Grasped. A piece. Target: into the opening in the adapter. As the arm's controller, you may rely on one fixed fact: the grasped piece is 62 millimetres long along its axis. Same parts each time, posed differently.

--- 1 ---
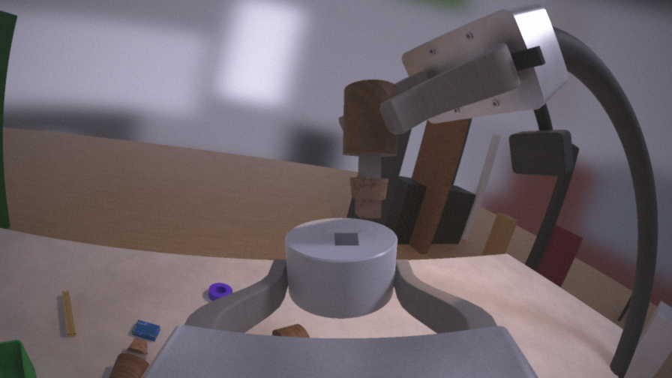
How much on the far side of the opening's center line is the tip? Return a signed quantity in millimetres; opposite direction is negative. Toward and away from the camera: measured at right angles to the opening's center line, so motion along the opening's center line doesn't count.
0.8
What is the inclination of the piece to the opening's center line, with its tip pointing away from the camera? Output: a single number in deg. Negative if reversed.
-10
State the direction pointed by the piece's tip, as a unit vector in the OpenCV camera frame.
[-0.03, 1.00, 0.06]

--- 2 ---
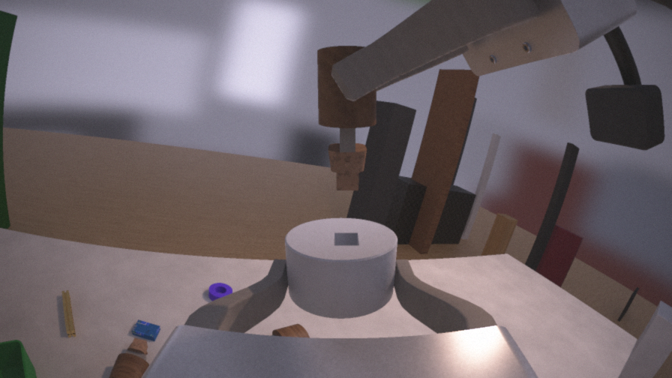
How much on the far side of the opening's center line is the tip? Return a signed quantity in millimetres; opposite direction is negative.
0.0
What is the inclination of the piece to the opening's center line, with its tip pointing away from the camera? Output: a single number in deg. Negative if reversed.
6
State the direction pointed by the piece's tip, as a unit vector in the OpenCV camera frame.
[0.01, 0.94, 0.34]

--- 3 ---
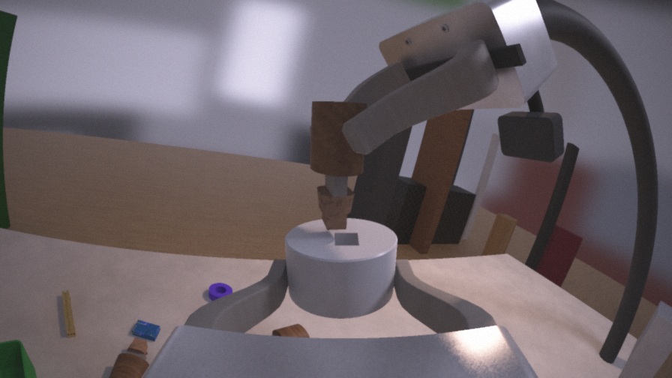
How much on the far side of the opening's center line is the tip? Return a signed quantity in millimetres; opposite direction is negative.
8.5
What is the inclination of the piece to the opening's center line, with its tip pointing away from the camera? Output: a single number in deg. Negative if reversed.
2
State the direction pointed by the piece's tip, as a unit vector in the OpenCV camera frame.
[-0.04, 0.96, 0.26]

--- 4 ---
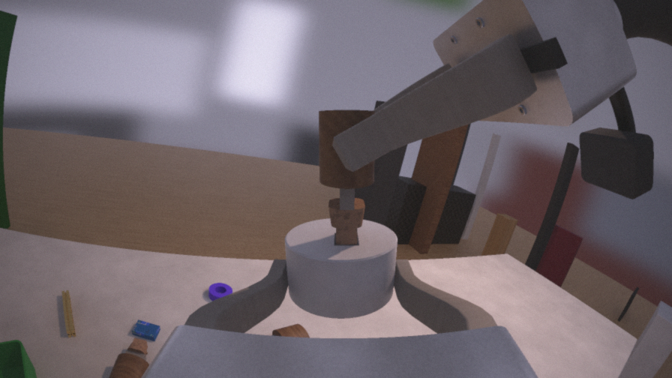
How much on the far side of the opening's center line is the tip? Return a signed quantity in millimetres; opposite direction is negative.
0.0
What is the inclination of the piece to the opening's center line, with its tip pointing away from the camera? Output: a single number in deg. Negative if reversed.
0
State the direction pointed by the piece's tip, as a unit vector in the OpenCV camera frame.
[0.00, 0.97, 0.23]
